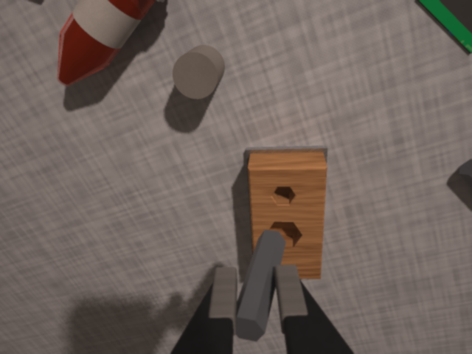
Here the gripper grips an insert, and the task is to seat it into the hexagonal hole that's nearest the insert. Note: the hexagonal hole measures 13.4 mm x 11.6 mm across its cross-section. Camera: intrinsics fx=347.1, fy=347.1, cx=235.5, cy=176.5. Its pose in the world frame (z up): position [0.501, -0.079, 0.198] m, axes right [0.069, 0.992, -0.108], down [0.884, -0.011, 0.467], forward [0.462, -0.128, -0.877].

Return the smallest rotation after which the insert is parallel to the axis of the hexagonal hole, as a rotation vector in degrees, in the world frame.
[-9, -2, 0]
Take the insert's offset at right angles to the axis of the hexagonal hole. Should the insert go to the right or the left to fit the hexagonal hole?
It should go to the right.
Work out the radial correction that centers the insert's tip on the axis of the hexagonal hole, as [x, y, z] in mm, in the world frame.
[2.4, 5.8, 0.0]
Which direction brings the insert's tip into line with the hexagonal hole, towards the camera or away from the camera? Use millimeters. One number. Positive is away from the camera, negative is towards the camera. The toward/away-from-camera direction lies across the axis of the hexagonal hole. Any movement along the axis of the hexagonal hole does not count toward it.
2
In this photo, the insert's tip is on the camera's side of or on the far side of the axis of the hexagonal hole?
Camera's side
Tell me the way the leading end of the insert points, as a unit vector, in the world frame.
[-0.03, 0.16, -0.99]
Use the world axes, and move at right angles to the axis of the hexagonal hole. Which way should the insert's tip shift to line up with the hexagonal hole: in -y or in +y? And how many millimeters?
+y, 6 mm
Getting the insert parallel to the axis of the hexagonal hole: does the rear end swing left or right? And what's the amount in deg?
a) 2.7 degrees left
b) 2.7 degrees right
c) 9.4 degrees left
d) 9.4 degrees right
d
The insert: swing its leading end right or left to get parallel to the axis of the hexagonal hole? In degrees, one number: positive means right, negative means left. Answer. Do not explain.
-9.4
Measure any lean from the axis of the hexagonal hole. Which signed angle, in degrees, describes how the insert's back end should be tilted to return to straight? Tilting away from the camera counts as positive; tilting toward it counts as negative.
-1.8°
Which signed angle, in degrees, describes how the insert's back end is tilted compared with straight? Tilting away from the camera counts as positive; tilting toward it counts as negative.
+1.8°
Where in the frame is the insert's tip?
x=271, y=240
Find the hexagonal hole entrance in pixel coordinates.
x=283, y=196
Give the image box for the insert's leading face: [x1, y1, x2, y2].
[259, 229, 285, 250]
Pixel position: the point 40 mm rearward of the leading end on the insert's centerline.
x=252, y=308
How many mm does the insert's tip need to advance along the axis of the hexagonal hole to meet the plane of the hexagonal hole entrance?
44 mm
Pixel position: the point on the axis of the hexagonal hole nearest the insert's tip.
x=284, y=244
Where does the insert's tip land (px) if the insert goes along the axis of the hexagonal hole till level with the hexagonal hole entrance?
x=273, y=192
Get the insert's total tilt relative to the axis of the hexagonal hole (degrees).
9.6 degrees
